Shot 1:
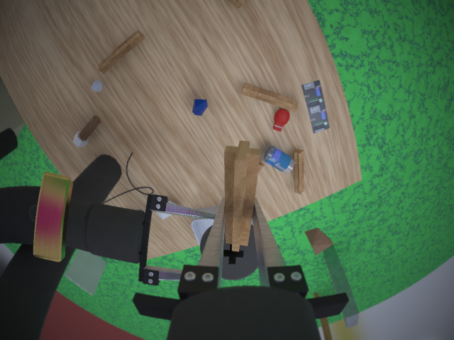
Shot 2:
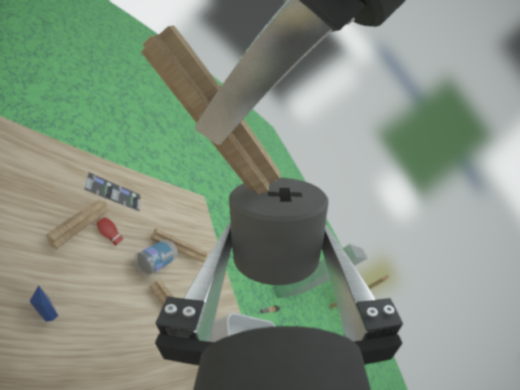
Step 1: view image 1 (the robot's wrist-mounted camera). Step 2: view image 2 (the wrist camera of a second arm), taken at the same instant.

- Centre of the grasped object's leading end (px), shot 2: (265, 182)
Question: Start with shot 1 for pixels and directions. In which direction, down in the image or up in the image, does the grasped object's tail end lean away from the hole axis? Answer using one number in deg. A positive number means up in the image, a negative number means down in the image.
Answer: 33
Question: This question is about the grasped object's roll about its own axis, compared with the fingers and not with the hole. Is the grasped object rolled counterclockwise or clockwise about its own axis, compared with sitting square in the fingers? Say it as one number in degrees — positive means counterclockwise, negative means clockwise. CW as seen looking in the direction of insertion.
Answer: -8
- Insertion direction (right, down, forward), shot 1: [-0.18, 0.29, 0.94]
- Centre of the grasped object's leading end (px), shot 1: (237, 242)
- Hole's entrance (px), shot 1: (232, 253)
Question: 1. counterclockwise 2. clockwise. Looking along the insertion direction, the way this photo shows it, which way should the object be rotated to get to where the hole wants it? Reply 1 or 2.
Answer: 1
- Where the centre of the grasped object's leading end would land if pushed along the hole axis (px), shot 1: (235, 241)
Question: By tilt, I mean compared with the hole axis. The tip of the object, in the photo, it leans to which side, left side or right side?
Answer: right
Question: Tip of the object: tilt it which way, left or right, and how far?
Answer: 9° to the left
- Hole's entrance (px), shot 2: (285, 194)
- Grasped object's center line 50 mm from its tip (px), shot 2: (218, 118)
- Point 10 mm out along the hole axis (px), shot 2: (285, 179)
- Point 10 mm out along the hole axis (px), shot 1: (235, 254)
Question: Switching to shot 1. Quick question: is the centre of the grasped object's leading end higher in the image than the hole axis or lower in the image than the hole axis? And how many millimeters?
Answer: Higher, 12.2 mm
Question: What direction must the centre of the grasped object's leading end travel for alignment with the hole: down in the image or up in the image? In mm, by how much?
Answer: Down, 12.2 mm
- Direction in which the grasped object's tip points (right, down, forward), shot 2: [0.53, 0.69, 0.49]
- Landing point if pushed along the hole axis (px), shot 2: (265, 192)
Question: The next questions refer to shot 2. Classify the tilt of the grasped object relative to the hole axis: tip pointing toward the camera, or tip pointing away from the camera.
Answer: Away
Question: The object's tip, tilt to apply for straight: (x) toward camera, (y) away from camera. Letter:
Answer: x
